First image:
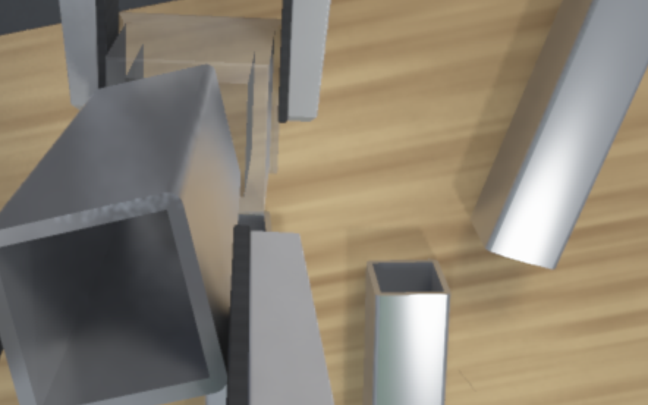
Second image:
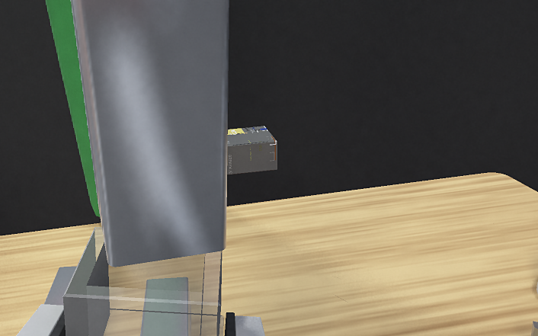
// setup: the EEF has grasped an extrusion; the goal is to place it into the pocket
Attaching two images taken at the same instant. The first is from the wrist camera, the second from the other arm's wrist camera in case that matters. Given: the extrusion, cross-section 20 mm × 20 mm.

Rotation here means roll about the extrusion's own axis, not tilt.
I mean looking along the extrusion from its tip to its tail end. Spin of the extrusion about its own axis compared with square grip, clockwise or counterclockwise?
clockwise
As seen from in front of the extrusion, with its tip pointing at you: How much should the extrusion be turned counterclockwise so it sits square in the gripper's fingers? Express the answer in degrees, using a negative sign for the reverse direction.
16
